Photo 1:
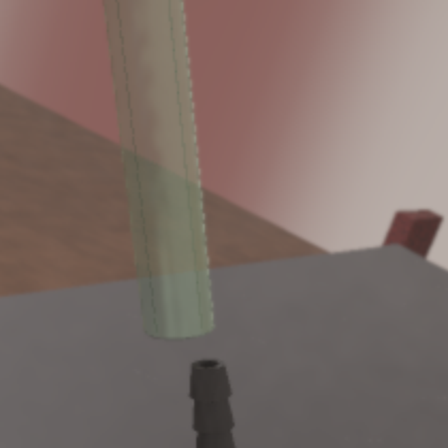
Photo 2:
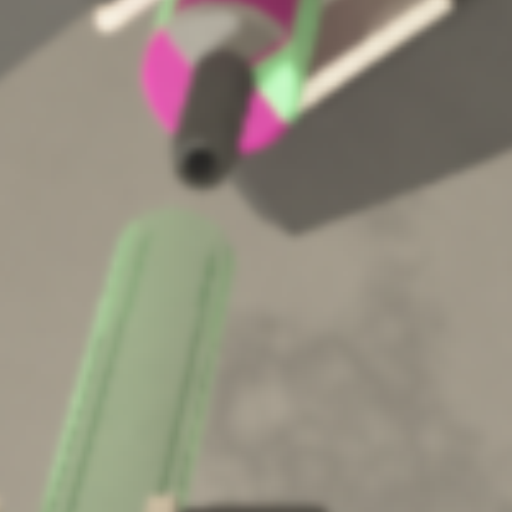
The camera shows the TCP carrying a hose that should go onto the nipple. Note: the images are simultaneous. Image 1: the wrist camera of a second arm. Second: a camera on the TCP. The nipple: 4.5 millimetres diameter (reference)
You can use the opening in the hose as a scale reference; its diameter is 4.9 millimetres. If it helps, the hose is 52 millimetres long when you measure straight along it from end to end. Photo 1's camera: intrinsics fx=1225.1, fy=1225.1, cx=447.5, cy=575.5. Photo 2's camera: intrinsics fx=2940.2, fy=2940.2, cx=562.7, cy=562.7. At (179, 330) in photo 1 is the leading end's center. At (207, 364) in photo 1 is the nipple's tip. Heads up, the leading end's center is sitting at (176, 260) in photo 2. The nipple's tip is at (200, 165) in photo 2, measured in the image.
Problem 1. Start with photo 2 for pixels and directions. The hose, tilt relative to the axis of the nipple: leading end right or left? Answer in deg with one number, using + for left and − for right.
0
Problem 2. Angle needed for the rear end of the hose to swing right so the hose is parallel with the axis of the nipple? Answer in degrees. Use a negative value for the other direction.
0
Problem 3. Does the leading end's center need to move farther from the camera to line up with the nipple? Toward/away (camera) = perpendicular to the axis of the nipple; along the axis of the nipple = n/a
No
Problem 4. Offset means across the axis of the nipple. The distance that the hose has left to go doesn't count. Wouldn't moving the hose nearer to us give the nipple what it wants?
Yes
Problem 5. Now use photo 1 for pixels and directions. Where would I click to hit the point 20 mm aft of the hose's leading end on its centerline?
(157, 132)
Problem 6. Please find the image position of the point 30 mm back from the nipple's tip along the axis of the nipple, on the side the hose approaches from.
(178, 51)
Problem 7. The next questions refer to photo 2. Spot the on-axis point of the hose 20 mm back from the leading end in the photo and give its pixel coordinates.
(139, 410)
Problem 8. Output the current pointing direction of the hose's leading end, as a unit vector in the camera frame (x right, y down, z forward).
[-0.01, -0.51, 0.86]
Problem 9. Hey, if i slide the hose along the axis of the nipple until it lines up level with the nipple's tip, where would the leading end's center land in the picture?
(180, 245)
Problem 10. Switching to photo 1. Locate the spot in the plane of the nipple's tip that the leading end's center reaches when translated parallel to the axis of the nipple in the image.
(181, 351)
